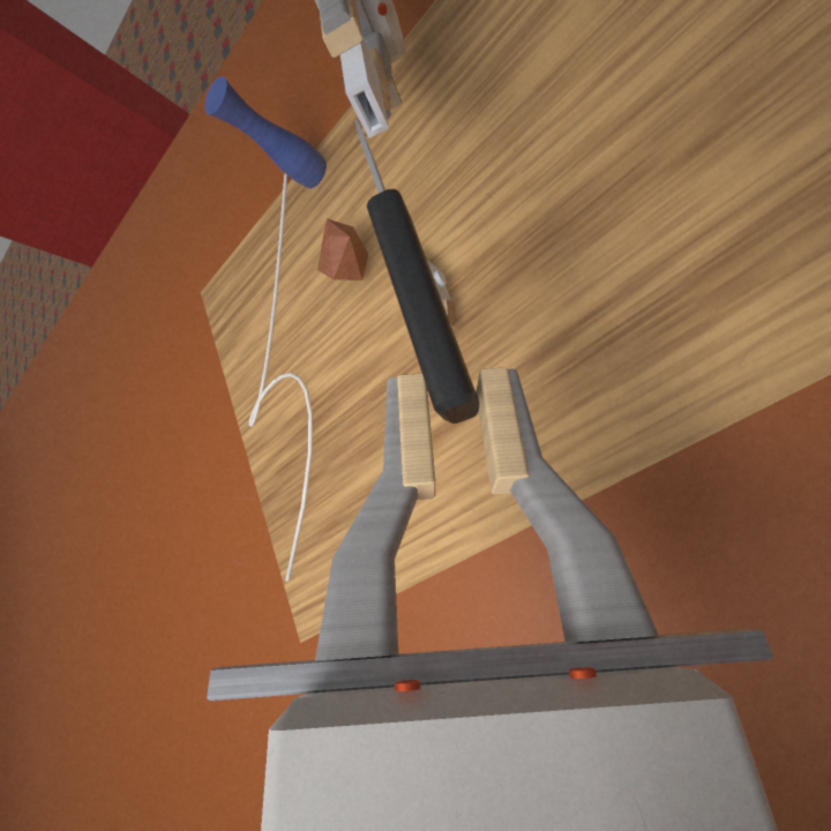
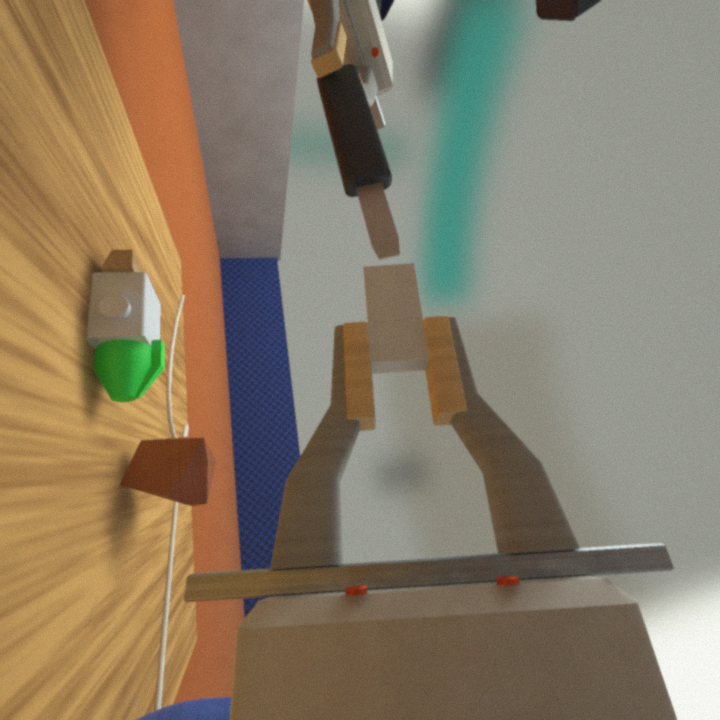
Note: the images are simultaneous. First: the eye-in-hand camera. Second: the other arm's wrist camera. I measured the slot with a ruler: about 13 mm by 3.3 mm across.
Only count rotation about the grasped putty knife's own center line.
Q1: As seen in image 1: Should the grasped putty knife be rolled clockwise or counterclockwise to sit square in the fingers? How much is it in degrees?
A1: 15 degrees clockwise
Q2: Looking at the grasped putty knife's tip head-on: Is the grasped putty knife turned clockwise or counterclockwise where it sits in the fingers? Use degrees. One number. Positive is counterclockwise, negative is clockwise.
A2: -15
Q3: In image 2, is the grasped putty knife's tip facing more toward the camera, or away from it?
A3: toward
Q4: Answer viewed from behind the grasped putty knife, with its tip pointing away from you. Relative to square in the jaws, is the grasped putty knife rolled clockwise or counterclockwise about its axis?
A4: counterclockwise
